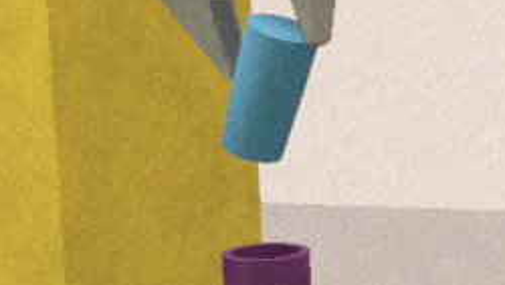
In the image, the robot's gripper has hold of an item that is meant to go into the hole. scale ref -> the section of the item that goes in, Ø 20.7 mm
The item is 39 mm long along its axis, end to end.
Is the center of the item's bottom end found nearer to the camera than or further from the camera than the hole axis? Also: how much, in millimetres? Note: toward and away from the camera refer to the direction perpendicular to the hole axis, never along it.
Can't tell exactly from this view: somewhere between 5.0 mm nearer and 8.0 mm further. A closer look or another angle would help.
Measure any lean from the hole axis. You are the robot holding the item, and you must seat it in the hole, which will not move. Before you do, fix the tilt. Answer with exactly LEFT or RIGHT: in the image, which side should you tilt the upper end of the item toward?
LEFT
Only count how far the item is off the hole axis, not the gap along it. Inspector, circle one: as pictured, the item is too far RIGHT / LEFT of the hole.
Left
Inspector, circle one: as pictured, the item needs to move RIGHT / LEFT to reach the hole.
Right
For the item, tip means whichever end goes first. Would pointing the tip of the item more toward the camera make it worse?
No
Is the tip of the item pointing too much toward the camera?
No
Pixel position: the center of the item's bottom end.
(251, 149)
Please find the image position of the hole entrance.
(265, 251)
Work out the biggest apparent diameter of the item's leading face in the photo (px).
63
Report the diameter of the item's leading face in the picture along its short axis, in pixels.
23
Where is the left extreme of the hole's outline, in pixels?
(230, 253)
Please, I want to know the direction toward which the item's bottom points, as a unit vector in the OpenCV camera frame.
[-0.27, 0.89, 0.36]
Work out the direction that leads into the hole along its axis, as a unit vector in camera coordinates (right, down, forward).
[0.03, 0.99, 0.16]
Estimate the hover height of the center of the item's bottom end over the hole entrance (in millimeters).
30.1
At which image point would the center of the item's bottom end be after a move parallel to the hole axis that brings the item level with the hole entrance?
(256, 249)
